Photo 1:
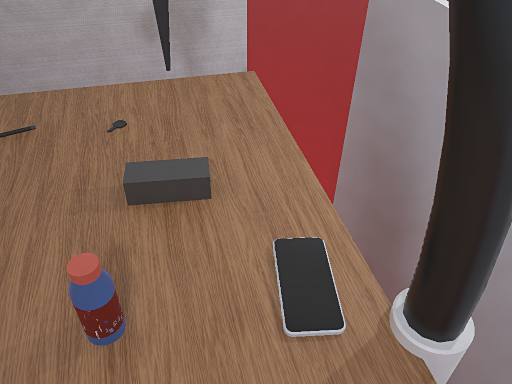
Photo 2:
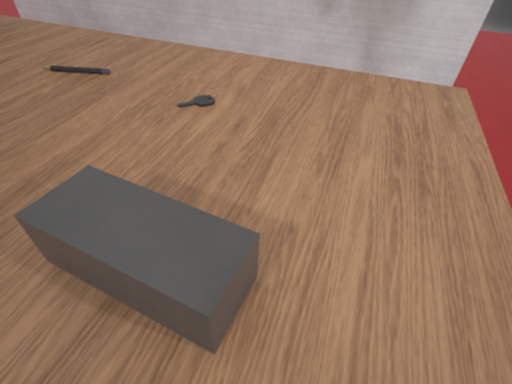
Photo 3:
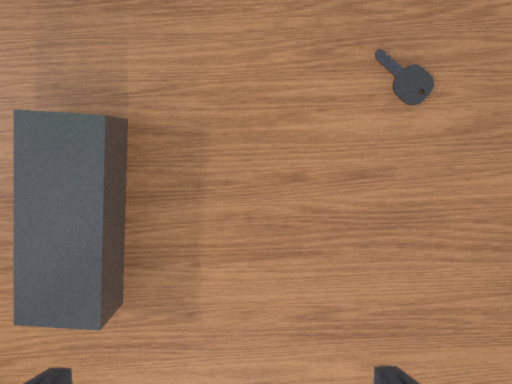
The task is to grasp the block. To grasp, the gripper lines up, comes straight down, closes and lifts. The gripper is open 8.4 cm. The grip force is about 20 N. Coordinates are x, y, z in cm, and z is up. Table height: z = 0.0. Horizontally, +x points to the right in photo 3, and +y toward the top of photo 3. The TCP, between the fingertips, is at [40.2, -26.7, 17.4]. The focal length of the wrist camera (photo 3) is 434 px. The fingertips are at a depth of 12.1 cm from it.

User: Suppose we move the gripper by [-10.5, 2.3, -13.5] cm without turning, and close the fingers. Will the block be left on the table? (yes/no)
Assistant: no

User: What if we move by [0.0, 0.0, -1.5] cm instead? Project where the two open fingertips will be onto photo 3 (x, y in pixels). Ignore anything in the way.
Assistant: [92, 351] and [360, 350]

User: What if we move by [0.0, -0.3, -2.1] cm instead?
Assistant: [100, 351] and [355, 350]
